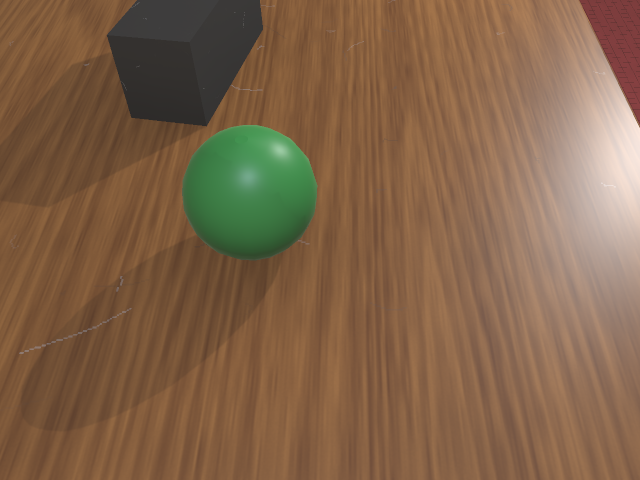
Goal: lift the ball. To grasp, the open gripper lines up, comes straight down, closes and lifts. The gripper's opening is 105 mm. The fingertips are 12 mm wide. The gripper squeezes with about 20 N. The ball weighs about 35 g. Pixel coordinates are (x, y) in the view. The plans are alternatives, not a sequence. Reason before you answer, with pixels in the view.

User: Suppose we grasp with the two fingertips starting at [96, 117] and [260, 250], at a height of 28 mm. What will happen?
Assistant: Way in: clear.
The fingers overlap it by 17 mm from their tips.
They only catch its edge, so the first finger pushes it aside.
Answer: A finger catches its edge, and pushes it aside.

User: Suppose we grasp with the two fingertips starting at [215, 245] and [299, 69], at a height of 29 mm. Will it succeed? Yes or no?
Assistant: Way in: clear.
The fingers overlap it by 19 mm from their tips.
Width at the pads: 46 mm
Once gripped, the pads press on it about 10° from head-on.
Weight: about 35 g
Center of mass: [250, 193], 1 mm horizontally from the middle of where it's gripped
The pads can hold that.
Answer: Yes

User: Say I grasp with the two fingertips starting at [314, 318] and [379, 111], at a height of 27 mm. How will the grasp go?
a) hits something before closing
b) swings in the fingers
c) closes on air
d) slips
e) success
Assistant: Way in: clear.
Between the pads: nothing. They close 8 mm to the side of it.
Answer: c

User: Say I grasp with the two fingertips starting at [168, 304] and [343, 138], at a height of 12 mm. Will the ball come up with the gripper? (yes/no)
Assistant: Way in: clear.
The fingers overlap it by 36 mm from their tips.
Width at the pads: 48 mm
Once gripped, the pads press on it head-on.
Weight: about 35 g
Center of mass: [250, 193], 2 mm horizontally from the middle of where it's gripped
The pads can hold that.
Answer: yes

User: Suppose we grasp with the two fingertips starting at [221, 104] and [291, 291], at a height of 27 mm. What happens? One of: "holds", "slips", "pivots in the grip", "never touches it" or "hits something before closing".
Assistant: Way in: clear.
The fingers overlap it by 21 mm from their tips.
Width at the pads: 47 mm
Once gripped, the pads press on it about 10° from head-on.
Weight: about 35 g
Center of mass: [250, 193], 1 mm horizontally from the middle of where it's gripped
The pads can hold that.
Answer: holds

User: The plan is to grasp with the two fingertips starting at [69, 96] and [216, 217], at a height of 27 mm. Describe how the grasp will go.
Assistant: Way in: a finger hits the ball at [226, 171].
Answer: A finger hits the ball on the way in.
